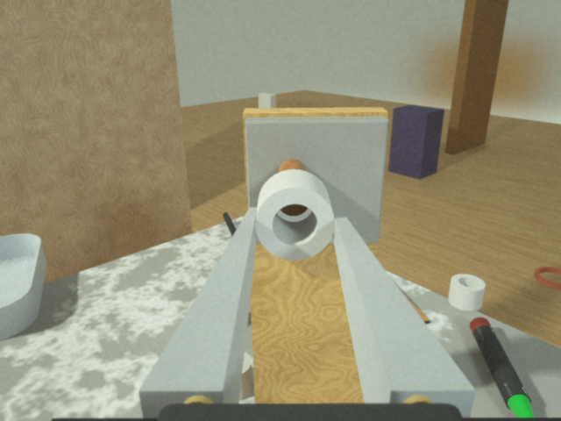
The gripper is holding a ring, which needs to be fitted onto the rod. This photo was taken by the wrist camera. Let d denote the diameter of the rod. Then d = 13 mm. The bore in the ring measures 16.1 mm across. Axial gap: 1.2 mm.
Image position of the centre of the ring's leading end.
[293, 203]
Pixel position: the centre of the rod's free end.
[293, 201]
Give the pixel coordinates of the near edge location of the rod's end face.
[292, 185]
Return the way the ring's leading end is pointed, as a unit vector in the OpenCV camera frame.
[0.01, -0.38, 0.92]
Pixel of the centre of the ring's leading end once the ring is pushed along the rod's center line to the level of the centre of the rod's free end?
[293, 202]
